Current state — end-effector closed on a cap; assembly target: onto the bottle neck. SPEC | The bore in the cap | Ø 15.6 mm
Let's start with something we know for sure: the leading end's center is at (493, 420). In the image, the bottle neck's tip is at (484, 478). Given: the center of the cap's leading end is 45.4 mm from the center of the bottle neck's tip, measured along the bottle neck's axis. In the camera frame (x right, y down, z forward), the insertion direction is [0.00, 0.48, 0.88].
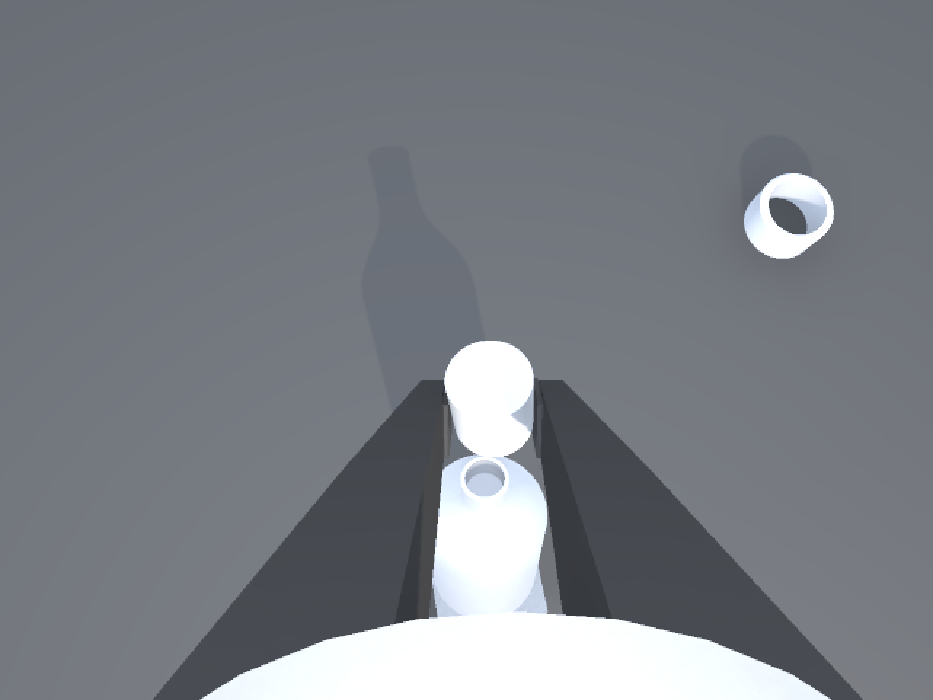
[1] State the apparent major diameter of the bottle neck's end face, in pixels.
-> 49

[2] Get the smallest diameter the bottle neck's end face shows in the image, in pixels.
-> 45

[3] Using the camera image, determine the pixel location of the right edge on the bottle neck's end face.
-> (509, 478)

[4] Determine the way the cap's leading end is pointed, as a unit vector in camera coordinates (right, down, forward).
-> [0.06, 0.44, 0.90]

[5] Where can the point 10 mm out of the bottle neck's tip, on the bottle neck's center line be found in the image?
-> (484, 464)

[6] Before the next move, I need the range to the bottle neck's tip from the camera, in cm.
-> 22.7 cm

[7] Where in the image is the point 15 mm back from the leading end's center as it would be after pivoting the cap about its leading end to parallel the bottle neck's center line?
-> (494, 390)

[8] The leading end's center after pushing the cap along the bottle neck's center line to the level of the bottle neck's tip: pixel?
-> (492, 489)

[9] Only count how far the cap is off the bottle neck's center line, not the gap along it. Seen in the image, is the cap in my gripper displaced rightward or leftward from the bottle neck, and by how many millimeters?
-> Rightward, 2.2 mm

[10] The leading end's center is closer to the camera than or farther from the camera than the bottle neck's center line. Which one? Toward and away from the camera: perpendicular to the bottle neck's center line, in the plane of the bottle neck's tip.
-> closer

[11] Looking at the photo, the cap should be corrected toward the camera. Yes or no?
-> No

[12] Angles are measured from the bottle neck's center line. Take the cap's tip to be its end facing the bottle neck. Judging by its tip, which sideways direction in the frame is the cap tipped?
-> Right

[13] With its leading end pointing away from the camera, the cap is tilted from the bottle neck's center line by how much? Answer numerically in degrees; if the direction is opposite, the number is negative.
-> 2.8

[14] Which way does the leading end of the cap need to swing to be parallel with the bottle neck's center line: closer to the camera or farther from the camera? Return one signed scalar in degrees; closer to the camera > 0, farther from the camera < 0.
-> 2.8
